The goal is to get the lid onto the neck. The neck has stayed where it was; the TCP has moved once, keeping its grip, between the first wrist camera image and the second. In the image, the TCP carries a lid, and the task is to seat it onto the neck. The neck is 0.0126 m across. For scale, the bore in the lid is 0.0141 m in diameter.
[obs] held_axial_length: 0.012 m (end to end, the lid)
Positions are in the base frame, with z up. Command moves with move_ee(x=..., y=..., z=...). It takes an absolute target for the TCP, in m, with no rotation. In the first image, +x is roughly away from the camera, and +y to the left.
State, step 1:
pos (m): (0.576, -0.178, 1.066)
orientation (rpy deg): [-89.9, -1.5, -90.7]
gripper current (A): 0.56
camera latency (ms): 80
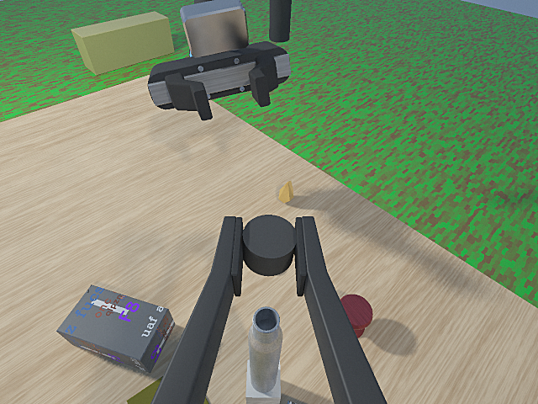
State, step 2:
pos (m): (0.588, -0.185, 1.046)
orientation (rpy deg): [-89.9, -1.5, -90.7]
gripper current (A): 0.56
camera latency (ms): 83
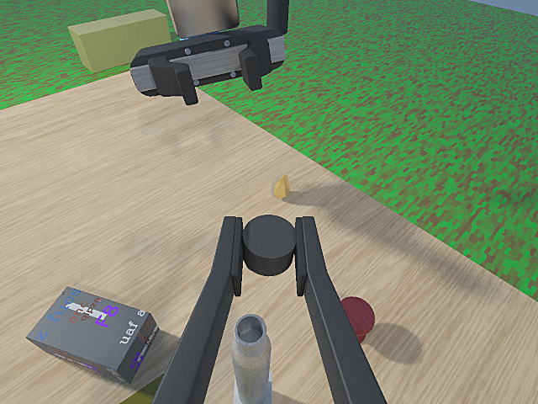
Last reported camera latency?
83 ms
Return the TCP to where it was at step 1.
move_ee(x=0.576, y=-0.178, z=1.066)
